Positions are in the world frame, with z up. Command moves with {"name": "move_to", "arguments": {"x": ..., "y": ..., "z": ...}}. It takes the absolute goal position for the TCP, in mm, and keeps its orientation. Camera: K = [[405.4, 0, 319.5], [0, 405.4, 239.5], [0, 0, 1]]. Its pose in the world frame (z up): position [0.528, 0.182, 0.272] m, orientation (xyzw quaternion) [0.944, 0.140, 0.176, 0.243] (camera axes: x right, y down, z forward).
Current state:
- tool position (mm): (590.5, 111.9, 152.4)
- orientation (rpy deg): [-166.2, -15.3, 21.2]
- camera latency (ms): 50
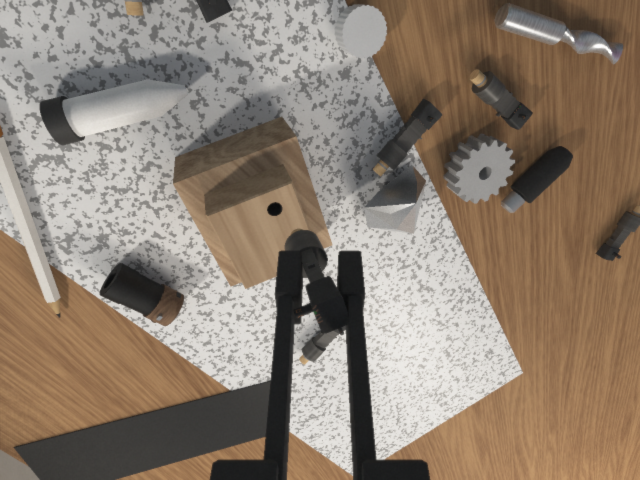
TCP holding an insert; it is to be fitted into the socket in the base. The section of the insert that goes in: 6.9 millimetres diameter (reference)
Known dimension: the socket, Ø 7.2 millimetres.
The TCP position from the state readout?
(590.5, 111.9, 152.4)
